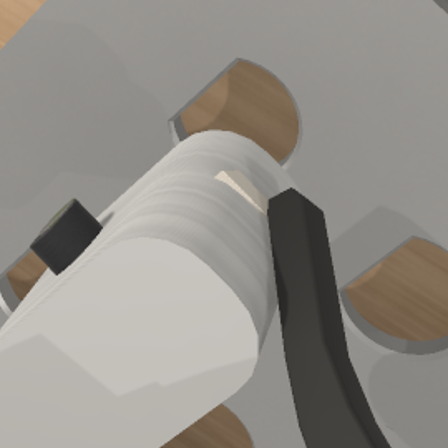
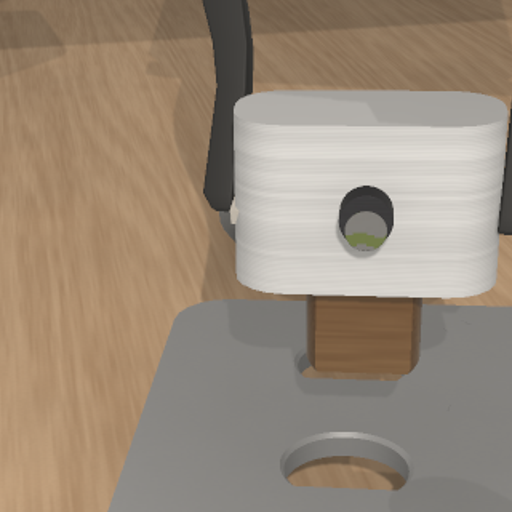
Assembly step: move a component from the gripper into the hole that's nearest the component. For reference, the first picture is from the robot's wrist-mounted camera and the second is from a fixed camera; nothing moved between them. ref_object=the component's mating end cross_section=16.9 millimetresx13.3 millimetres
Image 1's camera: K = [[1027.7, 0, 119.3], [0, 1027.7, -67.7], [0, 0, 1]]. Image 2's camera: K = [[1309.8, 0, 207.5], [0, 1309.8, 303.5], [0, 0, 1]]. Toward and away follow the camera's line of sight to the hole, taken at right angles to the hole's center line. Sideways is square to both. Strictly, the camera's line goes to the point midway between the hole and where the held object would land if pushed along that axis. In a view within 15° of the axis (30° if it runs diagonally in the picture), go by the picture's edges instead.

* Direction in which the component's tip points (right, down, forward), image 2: [0.03, 0.91, 0.41]
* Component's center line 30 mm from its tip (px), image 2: (367, 169)
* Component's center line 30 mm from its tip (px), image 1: (127, 326)
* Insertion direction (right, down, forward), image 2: [0.03, 0.91, 0.41]
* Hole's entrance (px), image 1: (233, 122)
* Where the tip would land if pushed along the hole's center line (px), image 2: (360, 457)
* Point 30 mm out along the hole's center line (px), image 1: (172, 221)

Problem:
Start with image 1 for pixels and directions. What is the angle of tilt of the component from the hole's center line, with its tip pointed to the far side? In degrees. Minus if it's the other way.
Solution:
0.0

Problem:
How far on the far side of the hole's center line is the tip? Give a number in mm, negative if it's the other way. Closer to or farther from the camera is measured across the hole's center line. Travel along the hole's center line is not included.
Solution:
+2.6

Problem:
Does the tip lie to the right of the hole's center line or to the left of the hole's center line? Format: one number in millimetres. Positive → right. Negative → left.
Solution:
+1.7

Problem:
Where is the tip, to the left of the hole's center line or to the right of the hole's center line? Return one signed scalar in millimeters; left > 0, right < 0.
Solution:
-1.7
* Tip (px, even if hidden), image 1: (203, 196)
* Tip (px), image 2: (362, 359)
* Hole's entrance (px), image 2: (346, 464)
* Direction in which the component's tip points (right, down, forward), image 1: [0.35, -0.23, 0.91]
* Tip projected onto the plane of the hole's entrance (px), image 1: (235, 142)

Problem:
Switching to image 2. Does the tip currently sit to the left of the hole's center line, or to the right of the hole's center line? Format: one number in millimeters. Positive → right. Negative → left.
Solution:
+2.1
